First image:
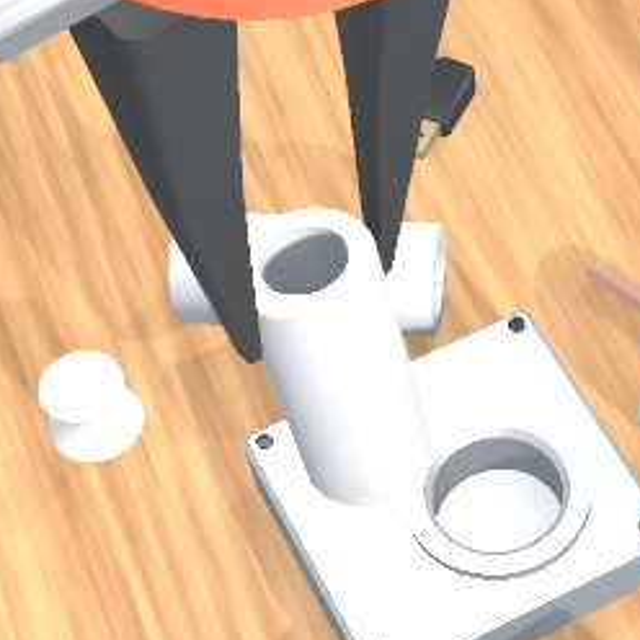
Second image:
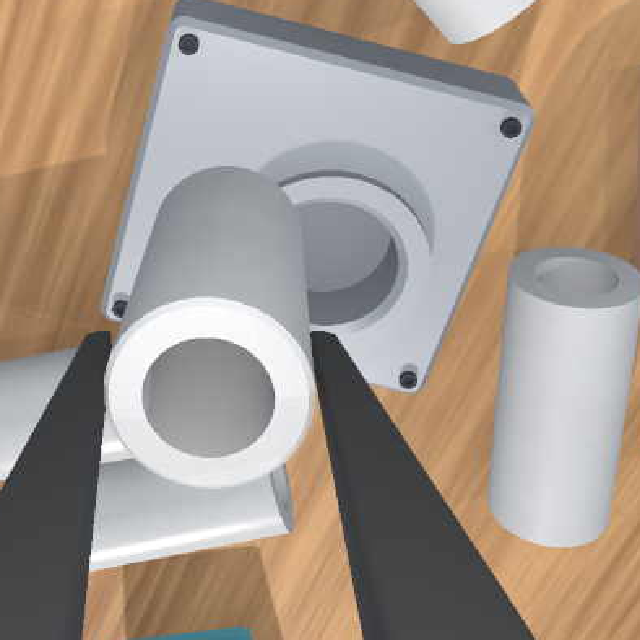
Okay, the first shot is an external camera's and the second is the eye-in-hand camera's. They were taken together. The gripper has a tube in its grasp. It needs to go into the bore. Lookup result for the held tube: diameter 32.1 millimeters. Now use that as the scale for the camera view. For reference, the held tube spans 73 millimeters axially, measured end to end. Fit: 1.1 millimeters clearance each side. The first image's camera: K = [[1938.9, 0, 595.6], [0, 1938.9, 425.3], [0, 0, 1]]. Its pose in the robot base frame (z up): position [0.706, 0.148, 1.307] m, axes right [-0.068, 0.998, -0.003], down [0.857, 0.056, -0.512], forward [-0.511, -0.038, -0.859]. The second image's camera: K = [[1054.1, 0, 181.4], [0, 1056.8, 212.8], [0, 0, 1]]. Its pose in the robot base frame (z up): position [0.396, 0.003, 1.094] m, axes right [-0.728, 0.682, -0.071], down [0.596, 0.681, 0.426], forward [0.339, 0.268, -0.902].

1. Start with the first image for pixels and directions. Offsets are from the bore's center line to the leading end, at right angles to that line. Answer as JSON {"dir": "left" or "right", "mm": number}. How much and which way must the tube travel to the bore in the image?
{"dir": "right", "mm": 31}
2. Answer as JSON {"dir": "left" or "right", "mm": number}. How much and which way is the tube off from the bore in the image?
{"dir": "left", "mm": 31}
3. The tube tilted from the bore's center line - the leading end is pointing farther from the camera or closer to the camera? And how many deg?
Closer, 5.8°
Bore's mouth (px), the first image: [496, 489]
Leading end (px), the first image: [368, 452]
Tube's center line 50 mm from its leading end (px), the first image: [326, 327]
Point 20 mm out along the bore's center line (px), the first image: [493, 451]
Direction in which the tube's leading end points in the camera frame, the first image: [0.10, 0.58, 0.81]
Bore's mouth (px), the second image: [328, 269]
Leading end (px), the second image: [227, 237]
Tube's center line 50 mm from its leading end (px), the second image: [215, 333]
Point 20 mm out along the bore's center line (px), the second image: [333, 311]
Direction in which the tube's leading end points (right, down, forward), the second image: [0.08, -0.31, 0.95]
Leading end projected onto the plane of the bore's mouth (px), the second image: [230, 193]
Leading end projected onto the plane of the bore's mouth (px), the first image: [377, 497]
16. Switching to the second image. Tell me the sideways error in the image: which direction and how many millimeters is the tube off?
Left, 23 mm
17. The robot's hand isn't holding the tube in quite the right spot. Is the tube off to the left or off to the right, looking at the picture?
It's off to the left.
